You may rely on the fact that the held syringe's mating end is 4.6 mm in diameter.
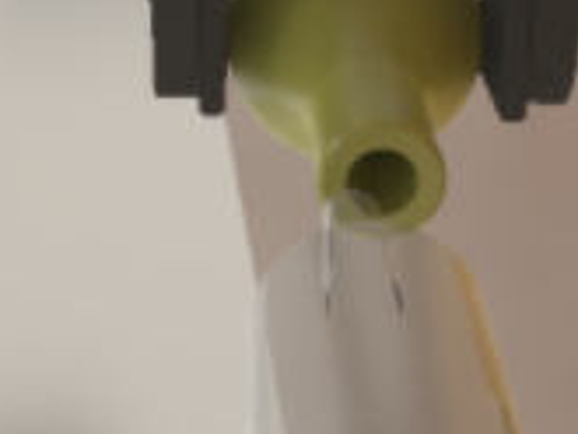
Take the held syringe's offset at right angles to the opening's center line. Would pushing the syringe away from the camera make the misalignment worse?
Yes
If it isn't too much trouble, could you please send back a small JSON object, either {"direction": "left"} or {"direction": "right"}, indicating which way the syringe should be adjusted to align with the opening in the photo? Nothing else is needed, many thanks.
{"direction": "right"}
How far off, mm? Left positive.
2 mm
